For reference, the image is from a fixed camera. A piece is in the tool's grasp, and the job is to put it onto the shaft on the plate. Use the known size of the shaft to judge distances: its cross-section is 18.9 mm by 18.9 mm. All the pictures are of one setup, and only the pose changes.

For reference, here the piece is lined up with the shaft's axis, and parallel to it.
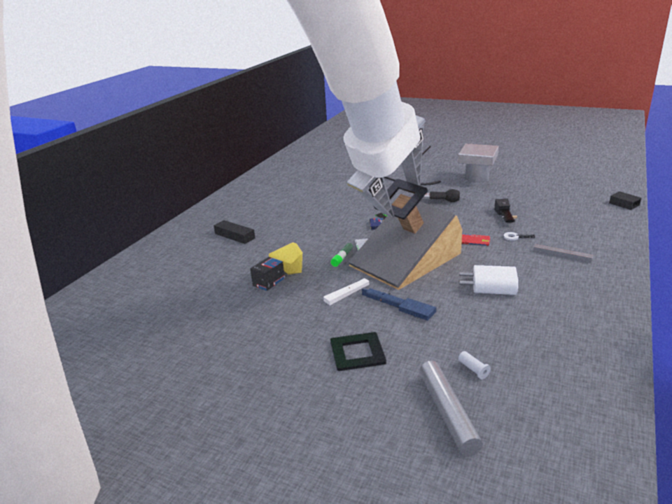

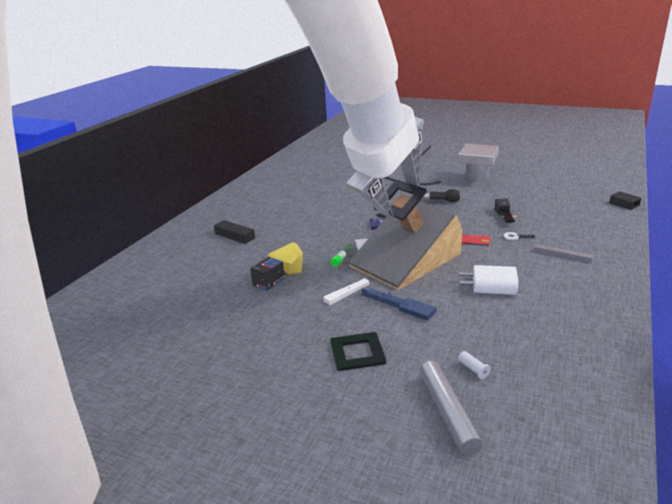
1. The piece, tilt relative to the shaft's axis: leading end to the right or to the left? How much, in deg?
0 degrees
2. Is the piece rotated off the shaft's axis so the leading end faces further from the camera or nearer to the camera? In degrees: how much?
0 degrees
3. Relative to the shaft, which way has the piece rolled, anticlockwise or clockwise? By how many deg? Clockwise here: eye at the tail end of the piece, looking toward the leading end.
0 degrees
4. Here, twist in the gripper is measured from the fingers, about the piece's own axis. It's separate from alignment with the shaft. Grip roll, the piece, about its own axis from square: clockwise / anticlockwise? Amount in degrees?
0 degrees
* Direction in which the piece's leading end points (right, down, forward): [0.40, 0.60, 0.69]

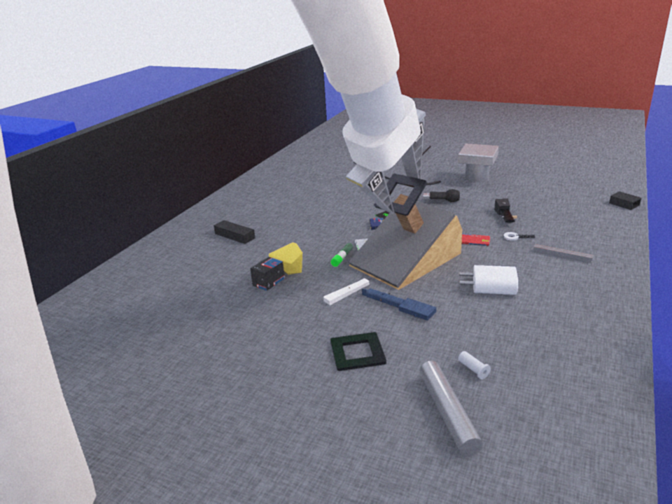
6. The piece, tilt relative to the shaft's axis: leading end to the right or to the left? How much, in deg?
Right, 5 degrees
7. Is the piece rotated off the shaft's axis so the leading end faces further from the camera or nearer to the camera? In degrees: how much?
Further, 5 degrees
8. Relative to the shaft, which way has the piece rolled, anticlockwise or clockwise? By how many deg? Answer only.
Anticlockwise, 5 degrees
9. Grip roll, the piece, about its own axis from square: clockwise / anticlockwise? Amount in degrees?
Anticlockwise, 5 degrees
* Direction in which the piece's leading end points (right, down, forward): [0.46, 0.51, 0.73]

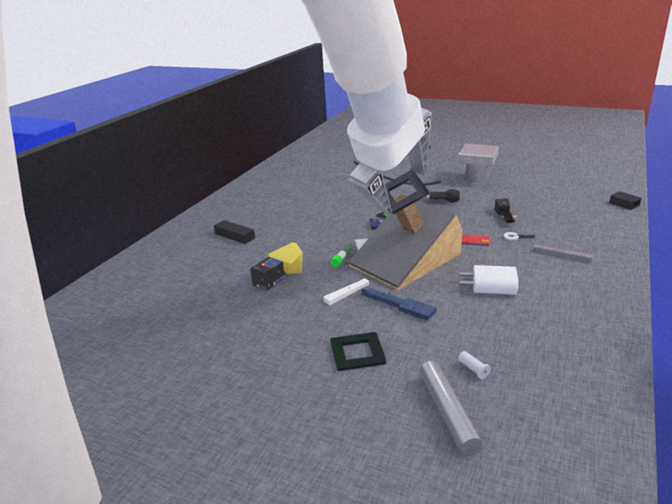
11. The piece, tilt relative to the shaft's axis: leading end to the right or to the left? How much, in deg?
0 degrees
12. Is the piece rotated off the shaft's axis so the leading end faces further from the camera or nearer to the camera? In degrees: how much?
0 degrees
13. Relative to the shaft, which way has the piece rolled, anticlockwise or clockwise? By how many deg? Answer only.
Clockwise, 29 degrees
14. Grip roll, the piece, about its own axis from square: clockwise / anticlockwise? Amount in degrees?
Clockwise, 29 degrees
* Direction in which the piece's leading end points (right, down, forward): [0.39, 0.61, 0.69]

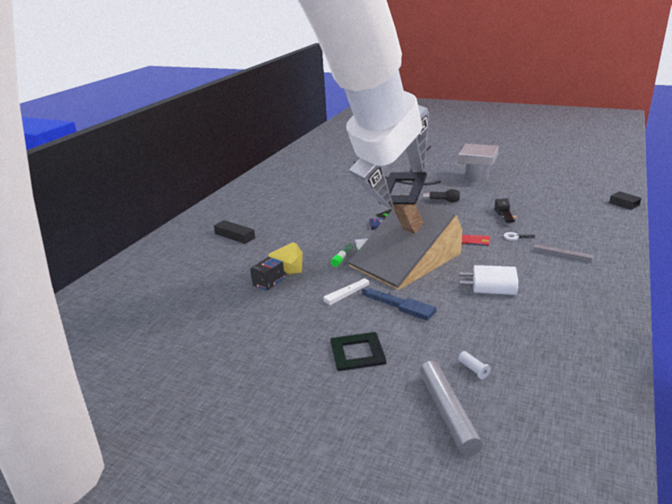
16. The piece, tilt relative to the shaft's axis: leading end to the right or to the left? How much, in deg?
0 degrees
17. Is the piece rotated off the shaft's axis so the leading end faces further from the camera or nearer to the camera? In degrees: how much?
0 degrees
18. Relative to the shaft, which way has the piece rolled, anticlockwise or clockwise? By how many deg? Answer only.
Anticlockwise, 19 degrees
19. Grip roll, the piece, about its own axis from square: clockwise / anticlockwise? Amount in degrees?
Anticlockwise, 20 degrees
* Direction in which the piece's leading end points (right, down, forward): [0.40, 0.60, 0.69]

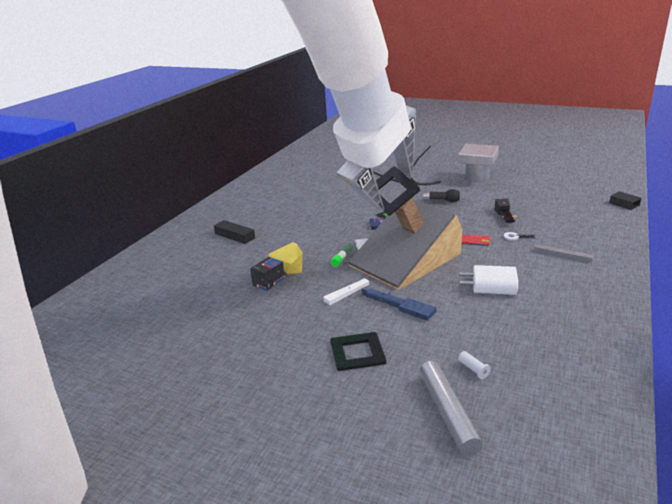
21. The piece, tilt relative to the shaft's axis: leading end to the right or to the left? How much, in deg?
Left, 3 degrees
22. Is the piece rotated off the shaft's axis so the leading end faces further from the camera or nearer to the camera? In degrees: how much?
Further, 13 degrees
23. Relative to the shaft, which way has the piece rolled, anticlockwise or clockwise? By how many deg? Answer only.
Clockwise, 15 degrees
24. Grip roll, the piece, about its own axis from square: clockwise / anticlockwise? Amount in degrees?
Clockwise, 15 degrees
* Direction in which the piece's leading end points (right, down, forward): [0.29, 0.46, 0.84]
